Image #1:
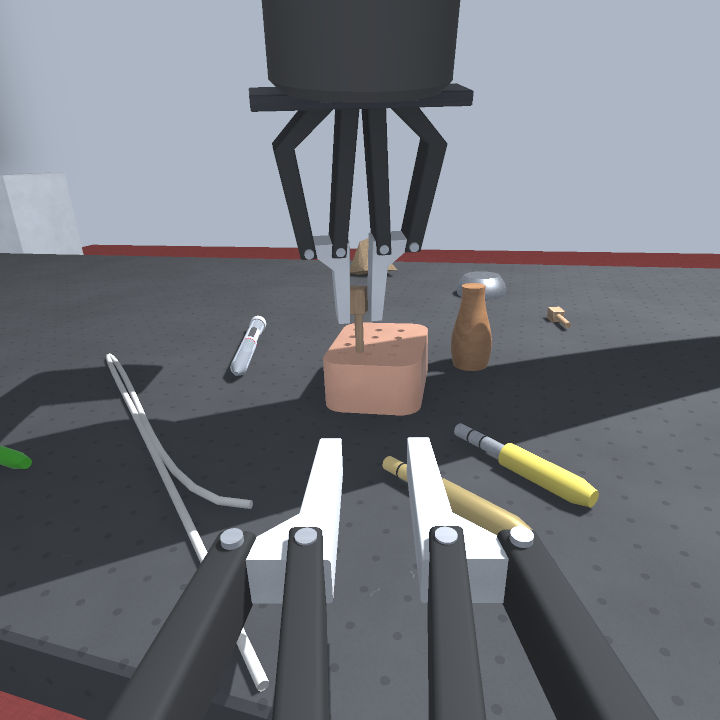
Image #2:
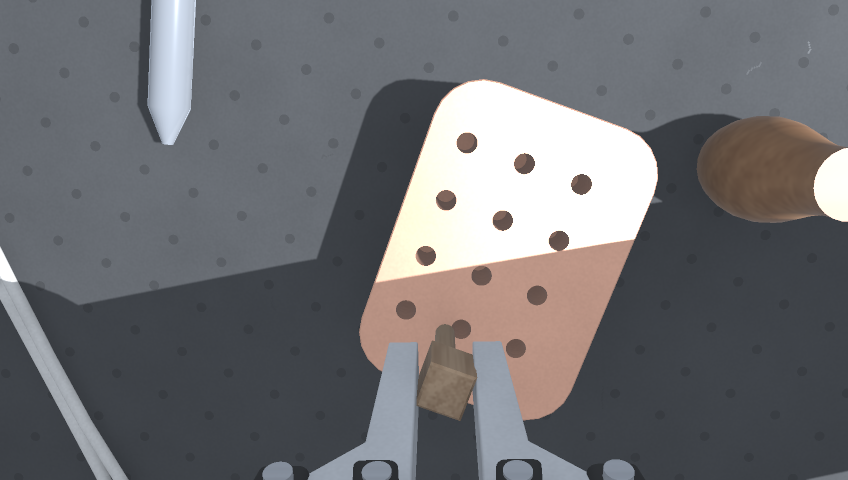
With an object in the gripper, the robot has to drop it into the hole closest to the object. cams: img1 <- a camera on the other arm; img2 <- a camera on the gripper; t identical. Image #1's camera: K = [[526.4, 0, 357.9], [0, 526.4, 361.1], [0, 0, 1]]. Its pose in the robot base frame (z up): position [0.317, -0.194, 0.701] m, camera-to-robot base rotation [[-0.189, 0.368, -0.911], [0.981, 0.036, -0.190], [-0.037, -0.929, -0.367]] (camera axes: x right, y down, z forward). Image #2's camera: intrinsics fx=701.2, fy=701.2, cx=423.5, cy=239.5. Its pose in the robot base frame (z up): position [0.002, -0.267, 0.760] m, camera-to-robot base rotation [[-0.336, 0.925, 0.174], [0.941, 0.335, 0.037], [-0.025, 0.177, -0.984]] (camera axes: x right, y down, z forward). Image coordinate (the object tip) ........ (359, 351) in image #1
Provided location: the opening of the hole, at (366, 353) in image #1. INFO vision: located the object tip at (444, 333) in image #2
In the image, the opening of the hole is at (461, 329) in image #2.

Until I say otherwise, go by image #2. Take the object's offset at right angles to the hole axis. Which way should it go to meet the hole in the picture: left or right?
Right
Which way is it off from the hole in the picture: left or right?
Left
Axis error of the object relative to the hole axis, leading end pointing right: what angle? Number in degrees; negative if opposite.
0
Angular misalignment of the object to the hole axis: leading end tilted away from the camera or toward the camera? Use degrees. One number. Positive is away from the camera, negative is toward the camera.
0
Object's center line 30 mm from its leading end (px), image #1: (357, 298)
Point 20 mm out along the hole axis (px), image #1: (365, 319)
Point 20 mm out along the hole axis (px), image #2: (463, 357)
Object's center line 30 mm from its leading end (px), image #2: (445, 380)
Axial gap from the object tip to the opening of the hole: 1.9 mm
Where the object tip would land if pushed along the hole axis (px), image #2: (444, 331)
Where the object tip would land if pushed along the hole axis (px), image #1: (360, 354)
